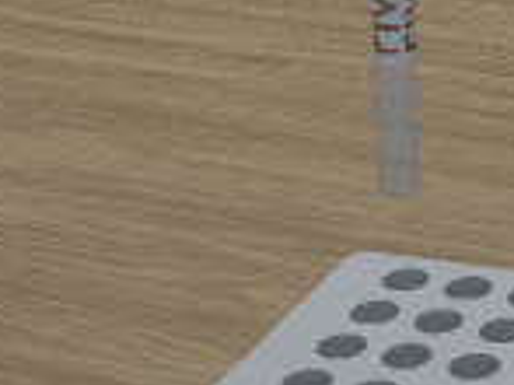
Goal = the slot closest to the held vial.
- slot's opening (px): [405, 279]
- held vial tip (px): [399, 190]
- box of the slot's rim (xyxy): [381, 268, 429, 291]
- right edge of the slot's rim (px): [429, 276]
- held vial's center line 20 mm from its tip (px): [396, 111]
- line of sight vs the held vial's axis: 66 deg
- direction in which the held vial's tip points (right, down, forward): [0.02, 0.96, 0.28]
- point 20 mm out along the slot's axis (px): [398, 203]
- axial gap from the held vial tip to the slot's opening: 22.7 mm
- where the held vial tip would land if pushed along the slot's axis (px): [408, 277]
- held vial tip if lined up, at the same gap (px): [397, 192]
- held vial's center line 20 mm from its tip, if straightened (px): [391, 112]
